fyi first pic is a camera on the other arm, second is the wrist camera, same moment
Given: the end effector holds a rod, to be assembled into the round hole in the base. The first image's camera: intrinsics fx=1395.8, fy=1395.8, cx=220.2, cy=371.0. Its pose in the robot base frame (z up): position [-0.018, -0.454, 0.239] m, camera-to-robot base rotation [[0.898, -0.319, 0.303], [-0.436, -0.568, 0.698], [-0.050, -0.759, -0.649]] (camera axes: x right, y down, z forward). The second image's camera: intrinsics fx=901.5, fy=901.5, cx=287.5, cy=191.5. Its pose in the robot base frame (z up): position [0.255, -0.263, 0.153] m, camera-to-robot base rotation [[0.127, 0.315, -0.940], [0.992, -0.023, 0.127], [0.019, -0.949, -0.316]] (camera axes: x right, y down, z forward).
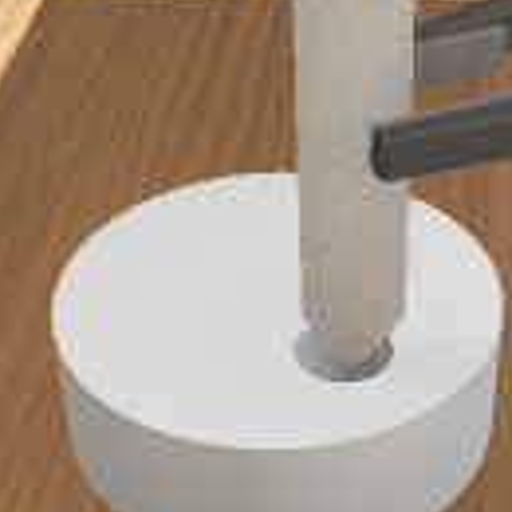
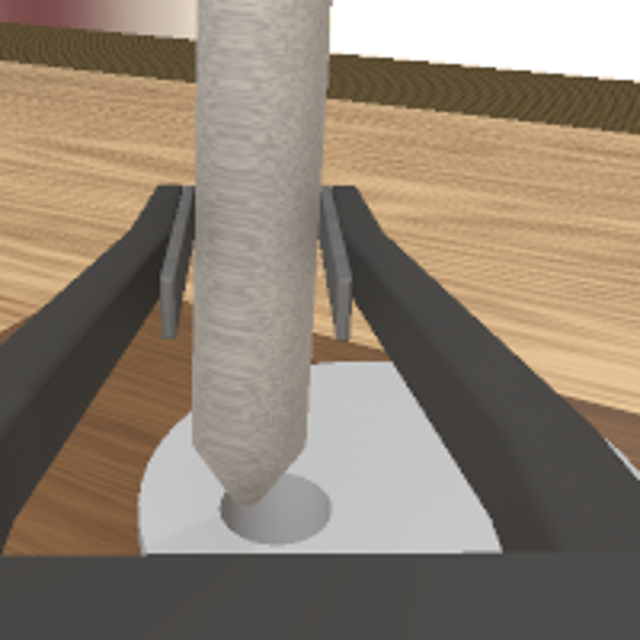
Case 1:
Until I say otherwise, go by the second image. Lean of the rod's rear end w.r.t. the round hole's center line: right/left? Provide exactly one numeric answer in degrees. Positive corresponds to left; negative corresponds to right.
-1

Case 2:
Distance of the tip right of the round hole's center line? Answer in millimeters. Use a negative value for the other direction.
-5.8

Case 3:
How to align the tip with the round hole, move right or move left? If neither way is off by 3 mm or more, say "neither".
right

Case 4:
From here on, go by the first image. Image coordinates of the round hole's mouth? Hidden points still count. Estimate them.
(343, 349)

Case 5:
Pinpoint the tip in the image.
(353, 355)

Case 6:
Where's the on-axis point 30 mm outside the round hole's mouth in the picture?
(344, 241)

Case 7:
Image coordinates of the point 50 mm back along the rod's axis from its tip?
(353, 159)

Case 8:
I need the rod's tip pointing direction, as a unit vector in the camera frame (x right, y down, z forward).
[0.06, 0.77, 0.63]

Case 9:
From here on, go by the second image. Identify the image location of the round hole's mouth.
(275, 506)

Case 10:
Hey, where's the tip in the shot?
(247, 494)

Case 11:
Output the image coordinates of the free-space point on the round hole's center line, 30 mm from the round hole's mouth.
(278, 374)

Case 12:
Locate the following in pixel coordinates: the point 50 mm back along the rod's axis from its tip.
(255, 264)

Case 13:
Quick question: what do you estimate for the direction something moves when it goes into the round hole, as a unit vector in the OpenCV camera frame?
[-0.02, 0.95, 0.32]

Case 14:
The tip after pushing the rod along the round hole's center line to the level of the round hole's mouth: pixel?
(247, 506)

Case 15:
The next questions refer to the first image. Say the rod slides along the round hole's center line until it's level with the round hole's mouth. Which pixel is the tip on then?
(353, 365)

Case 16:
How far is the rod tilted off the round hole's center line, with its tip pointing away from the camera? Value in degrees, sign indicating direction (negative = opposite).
-1
